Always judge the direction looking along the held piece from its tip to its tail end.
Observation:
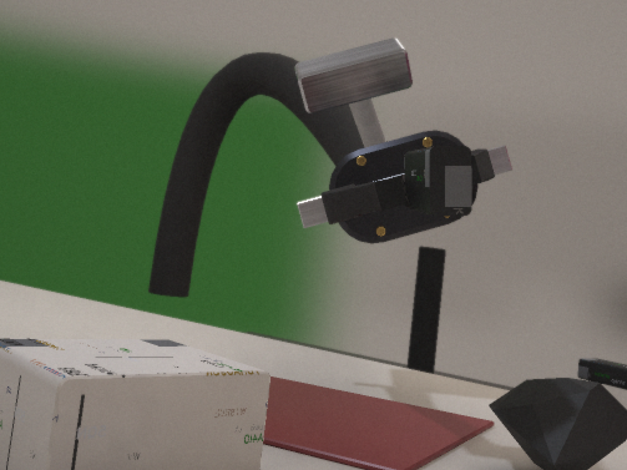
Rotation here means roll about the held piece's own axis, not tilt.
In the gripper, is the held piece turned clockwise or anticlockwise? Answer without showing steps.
Clockwise
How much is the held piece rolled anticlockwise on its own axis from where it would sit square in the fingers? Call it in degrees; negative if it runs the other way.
-15.1
